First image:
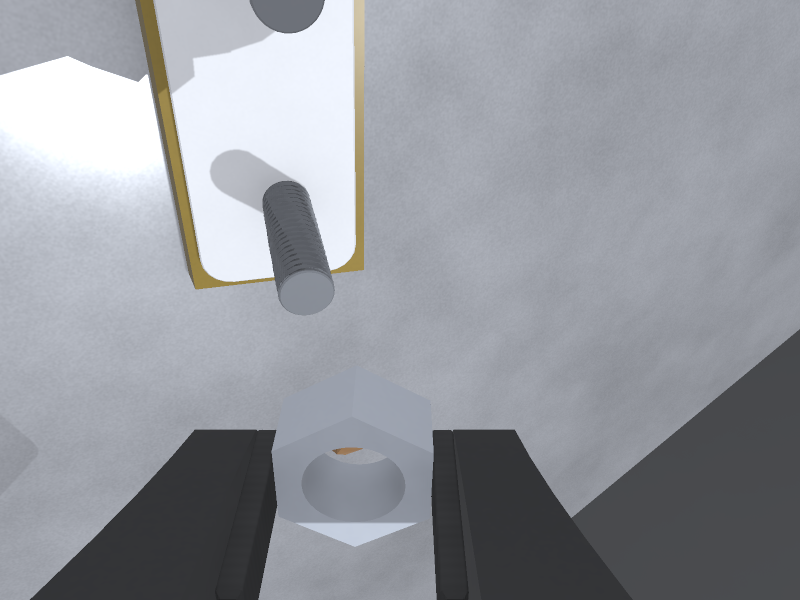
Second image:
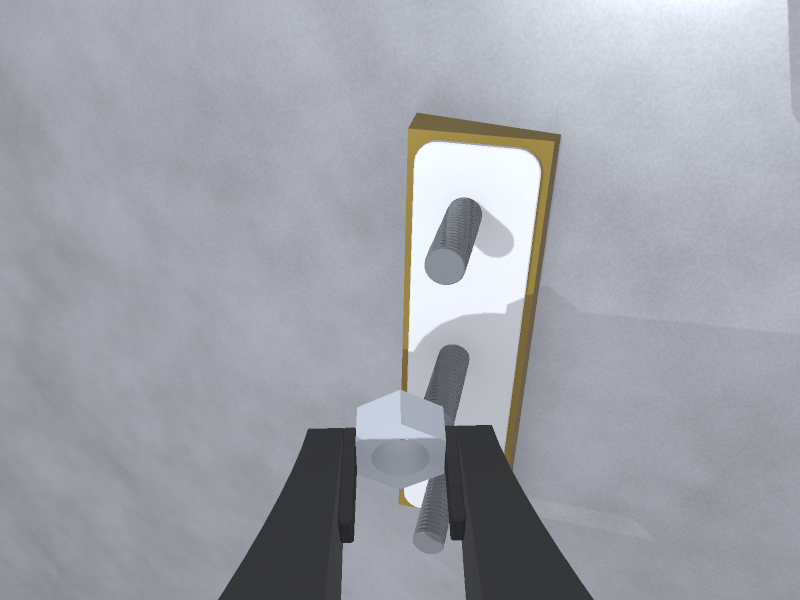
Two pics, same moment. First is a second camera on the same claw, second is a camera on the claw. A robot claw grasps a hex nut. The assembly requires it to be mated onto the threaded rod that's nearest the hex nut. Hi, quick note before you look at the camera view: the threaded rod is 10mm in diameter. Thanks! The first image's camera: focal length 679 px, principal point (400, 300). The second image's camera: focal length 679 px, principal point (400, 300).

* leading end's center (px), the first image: (357, 429)
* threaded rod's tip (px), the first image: (307, 294)
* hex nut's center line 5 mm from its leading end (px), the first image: (355, 461)
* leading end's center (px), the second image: (399, 422)
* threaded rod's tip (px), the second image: (444, 267)
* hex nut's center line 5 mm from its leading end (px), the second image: (400, 443)
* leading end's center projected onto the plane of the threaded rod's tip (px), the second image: (438, 311)
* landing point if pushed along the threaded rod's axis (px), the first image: (307, 234)
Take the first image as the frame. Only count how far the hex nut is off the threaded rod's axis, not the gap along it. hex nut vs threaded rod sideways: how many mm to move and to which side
2.4 mm, left
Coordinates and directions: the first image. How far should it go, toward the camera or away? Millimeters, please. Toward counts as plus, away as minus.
-11.8 mm
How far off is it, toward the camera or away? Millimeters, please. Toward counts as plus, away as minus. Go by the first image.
+11.8 mm
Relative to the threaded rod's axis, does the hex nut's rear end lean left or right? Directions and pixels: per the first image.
left
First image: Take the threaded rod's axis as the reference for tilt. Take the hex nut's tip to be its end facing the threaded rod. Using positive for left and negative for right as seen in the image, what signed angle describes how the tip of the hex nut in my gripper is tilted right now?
-12.8°
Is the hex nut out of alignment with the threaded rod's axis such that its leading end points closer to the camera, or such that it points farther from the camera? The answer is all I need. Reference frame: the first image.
farther
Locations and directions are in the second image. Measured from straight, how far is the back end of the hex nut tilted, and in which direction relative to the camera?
3.8°, away from the camera
